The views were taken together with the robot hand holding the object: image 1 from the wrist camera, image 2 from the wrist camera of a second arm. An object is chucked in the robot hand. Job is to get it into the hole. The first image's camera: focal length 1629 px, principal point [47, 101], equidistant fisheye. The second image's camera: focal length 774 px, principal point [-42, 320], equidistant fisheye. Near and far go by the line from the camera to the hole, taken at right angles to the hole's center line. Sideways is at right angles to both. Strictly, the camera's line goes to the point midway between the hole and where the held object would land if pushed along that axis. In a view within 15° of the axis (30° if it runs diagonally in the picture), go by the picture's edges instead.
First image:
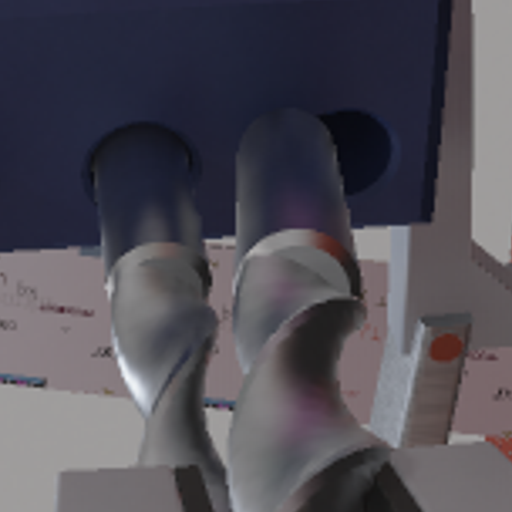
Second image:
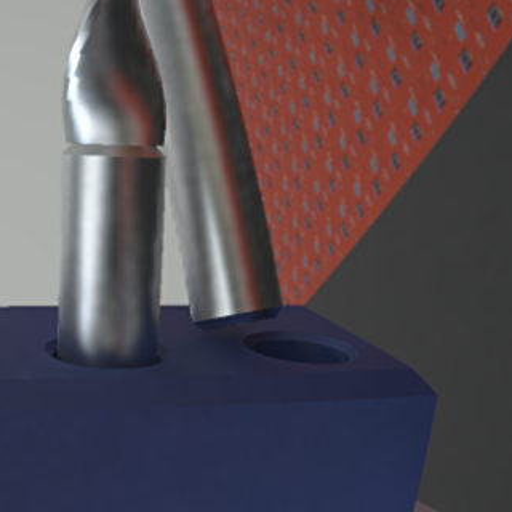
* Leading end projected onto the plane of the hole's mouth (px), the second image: [238, 340]
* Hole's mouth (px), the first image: [343, 159]
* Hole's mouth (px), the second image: [300, 346]

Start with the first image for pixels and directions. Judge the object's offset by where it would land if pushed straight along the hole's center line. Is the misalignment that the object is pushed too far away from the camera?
No

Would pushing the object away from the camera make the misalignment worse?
No
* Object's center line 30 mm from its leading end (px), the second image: [184, 65]
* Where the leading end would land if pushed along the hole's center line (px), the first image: [283, 143]
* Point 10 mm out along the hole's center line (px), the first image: [361, 212]

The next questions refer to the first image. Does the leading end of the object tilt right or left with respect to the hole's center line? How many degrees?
Right, 2.2 degrees

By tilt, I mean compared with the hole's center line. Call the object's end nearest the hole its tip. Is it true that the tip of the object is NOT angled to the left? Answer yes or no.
yes
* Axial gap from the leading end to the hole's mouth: 1.9 mm
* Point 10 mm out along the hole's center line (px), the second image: [309, 254]
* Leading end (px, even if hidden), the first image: [286, 153]
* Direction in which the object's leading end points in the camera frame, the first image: [0.12, -0.21, 0.97]
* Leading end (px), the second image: [239, 324]

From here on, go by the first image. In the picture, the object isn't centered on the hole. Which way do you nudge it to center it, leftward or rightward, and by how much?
Rightward, 5.6 mm

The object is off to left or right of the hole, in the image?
Left
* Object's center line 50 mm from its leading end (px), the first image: [299, 310]

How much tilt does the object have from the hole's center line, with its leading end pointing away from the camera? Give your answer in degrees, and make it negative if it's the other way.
+21.0

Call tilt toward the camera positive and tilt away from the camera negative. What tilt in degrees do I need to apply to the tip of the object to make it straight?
+21.0°
